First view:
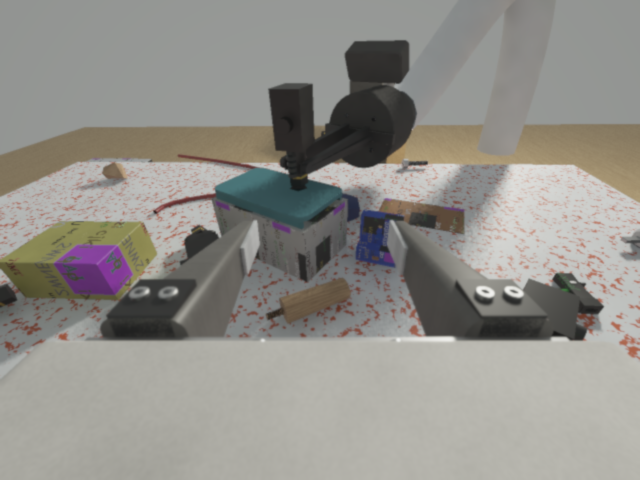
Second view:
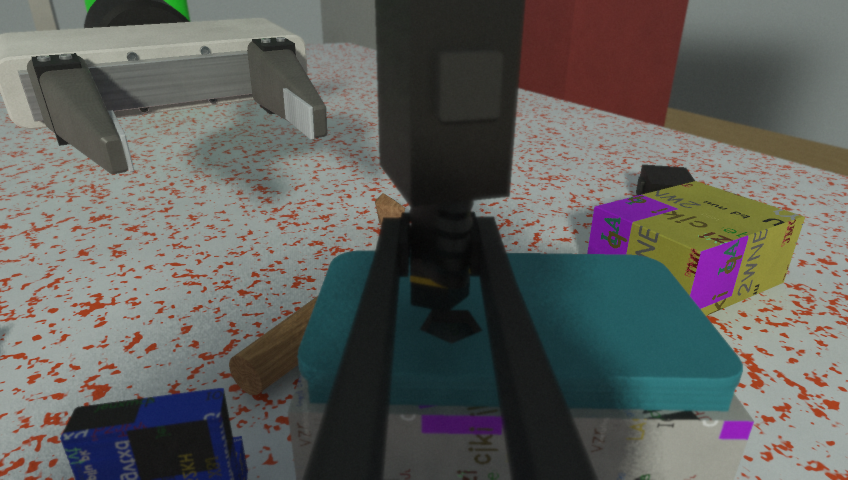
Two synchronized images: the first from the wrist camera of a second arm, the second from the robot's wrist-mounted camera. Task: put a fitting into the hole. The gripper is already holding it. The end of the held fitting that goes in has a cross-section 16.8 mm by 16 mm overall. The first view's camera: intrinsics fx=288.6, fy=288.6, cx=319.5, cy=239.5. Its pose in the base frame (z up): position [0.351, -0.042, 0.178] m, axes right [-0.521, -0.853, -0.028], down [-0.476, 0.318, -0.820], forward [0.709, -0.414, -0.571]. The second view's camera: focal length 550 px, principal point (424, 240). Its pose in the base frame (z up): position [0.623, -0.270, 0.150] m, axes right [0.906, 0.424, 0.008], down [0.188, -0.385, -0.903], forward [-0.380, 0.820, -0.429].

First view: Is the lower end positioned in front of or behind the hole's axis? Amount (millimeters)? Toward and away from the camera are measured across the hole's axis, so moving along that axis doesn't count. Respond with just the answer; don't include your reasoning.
In front, 5.5 mm
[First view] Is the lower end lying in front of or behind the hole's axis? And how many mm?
In front, 5.5 mm
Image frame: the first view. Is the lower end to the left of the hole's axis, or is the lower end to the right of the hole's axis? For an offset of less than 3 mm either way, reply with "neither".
neither
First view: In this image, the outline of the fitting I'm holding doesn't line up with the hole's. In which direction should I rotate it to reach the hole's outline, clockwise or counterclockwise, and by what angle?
Clockwise, 17.6°.
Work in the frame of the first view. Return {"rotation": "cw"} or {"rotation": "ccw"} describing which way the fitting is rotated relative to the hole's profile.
{"rotation": "ccw"}
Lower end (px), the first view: (298, 183)
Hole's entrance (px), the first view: (298, 187)
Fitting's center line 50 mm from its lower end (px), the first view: (294, 125)
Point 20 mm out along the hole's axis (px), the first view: (297, 166)
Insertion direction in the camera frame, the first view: [0.03, 0.82, 0.57]
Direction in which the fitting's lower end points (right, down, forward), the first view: [0.03, 0.82, 0.57]
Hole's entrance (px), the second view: (450, 324)
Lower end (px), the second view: (437, 296)
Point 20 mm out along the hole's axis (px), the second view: (453, 259)
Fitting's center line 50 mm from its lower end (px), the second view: (441, 114)
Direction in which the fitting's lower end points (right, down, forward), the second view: [-0.01, 0.90, 0.43]
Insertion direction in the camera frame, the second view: [-0.01, 0.90, 0.43]
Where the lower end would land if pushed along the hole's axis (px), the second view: (436, 316)
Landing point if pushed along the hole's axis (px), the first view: (299, 189)
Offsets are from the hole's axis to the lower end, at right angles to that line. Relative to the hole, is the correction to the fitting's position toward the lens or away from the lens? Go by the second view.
Toward the lens
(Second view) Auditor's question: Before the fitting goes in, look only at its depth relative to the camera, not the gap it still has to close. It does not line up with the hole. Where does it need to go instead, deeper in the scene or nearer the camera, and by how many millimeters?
Nearer the camera, 3.8 mm
